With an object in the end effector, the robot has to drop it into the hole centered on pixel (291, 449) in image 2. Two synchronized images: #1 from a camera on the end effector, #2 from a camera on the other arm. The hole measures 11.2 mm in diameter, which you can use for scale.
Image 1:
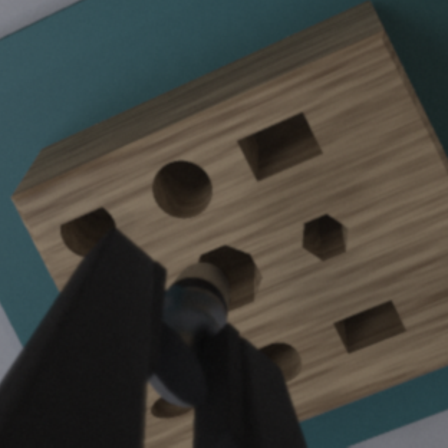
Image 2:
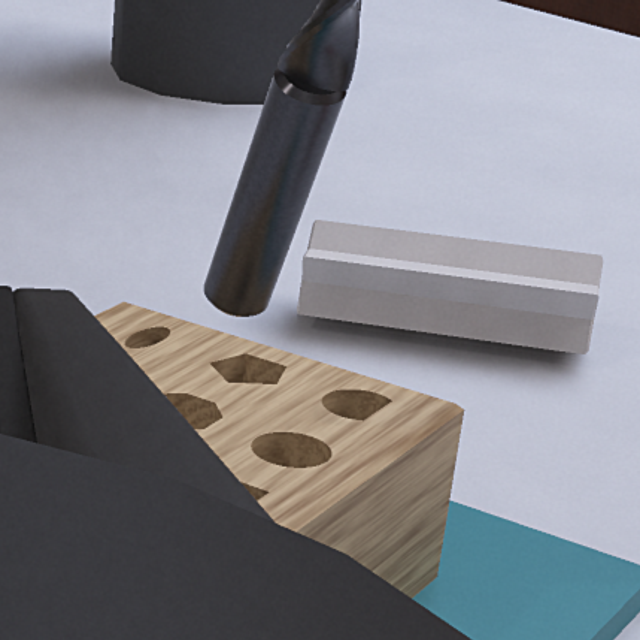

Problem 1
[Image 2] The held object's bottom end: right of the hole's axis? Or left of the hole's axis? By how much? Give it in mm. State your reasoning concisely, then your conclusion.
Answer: Leading end at x=234, y=298, hole at x=291, y=449
Gap along the axis ≈ 19.6 mm
Pushed straight in, it lands at x=222, y=425
Its miss has a component of 71.4 px left
Scale that way ≈ 7.17 px/mm
Offset = 71.4 / 7.17 = 10.0 mm
Answer: left, 10.0 mm

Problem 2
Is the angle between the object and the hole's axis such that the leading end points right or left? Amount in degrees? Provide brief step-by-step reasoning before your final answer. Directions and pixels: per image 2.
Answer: Leading end at x=234, y=298
30 mm back along its center line: x=295, y=124
If it were straight, that would be at x=255, y=87
The difference has a component of 44.8 px right
At about 7.85 px/mm, that's 44.8 / 7.85 = 5.7 mm
Its back end leans asin(5.7 / 30) = 11° that way, so its leading end points left
Answer: left, 11°

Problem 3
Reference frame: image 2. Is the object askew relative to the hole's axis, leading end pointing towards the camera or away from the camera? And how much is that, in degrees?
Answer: away, 18°

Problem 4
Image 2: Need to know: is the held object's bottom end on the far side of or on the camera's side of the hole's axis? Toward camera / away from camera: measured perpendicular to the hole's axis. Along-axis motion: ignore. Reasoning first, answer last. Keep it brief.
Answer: Image 2: leading end at x=234, y=298, hole at x=291, y=449
Image 1: leading end at x=202, y=291, hole at x=182, y=189
Let g be the gap along the axis, d the offset away from image 2's camera, and s the offset to the right in image 2
s ≈ -10.0 mm
In image 2 it looks 19.9 mm out along the axis: 0.9 g + 0.44 d + 0.01 s = 19.9
In image 1 it looks 15.4 mm out along the axis: 0.36 g + 0.86 d - 0.37 s = 15.4
Solving: g = 19.6 mm, d = 5.4 mm
Answer: far side
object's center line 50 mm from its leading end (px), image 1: x=188, y=323
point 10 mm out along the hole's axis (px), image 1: x=177, y=209
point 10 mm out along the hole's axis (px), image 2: x=298, y=384
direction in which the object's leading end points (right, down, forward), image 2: [-0.13, 0.69, 0.71]
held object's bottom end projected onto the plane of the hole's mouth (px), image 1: x=209, y=243
